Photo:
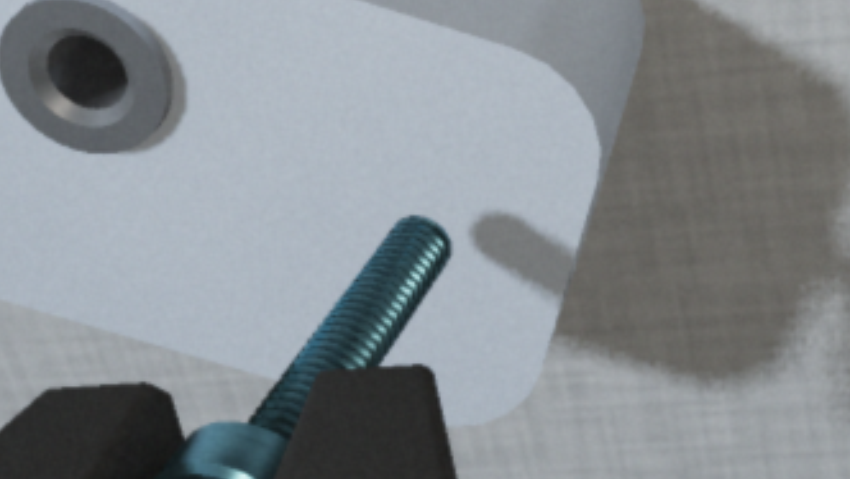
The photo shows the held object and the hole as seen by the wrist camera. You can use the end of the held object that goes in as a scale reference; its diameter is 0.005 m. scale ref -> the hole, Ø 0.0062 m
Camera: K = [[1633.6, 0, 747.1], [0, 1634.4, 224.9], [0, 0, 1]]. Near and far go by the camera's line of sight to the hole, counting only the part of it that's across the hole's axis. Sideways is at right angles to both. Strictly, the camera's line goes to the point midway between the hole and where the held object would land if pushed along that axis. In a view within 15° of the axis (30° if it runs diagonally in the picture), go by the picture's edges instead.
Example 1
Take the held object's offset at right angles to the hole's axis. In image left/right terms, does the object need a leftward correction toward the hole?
Yes

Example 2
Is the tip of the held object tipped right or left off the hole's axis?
right

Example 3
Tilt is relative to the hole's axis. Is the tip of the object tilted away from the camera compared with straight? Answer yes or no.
no

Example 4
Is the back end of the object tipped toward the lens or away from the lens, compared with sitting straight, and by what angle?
Away from the lens, 4°
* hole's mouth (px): (81, 78)
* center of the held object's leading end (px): (422, 242)
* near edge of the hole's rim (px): (99, 49)
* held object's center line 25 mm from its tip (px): (277, 447)
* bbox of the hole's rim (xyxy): [41, 40, 122, 115]
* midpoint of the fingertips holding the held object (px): (261, 442)
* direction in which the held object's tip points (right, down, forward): [0.19, -0.50, 0.84]
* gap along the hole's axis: 4 mm
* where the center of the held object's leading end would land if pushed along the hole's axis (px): (436, 213)
